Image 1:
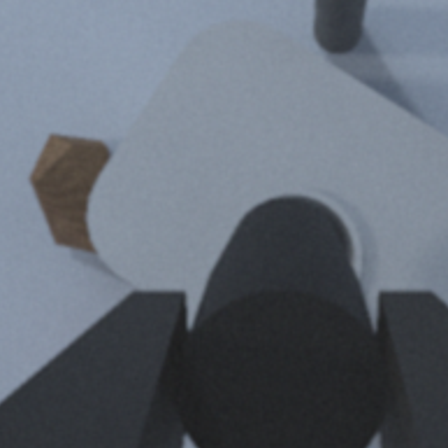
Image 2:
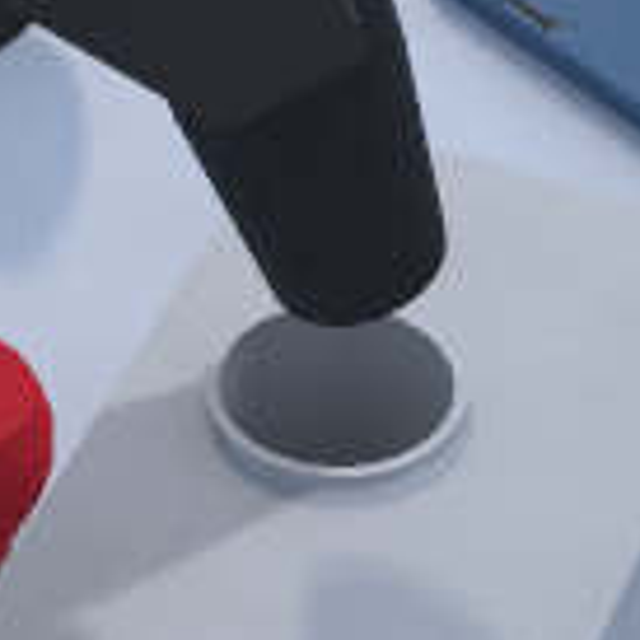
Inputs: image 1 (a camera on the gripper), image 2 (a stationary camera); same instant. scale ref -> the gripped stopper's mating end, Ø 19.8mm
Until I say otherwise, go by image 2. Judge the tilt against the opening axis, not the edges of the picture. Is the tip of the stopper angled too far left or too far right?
Too far right
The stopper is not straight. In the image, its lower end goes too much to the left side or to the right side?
right
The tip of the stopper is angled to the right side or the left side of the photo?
It is angled to the right side.
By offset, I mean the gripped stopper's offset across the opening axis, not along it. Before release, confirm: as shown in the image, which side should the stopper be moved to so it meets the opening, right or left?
Left
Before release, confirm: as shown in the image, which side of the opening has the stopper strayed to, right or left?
Right
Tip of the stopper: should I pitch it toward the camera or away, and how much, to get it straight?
Toward, 6°
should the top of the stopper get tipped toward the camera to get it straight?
no
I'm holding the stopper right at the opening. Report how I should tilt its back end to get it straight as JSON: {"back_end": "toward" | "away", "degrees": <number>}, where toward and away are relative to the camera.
{"back_end": "away", "degrees": 6}
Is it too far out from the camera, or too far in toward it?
Too far out from the camera, 1.1 mm.
